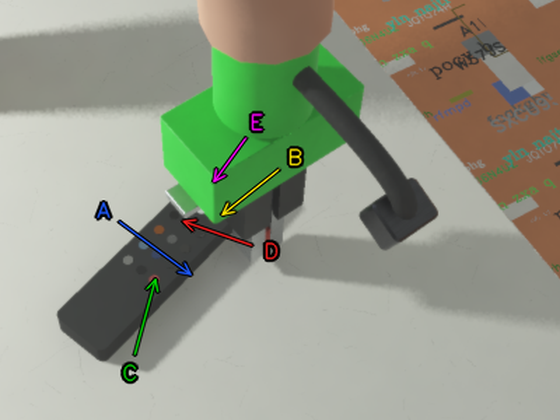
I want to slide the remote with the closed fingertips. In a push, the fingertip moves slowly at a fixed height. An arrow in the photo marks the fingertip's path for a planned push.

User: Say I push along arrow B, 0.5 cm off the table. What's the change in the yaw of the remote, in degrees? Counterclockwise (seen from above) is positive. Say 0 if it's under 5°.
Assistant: 0
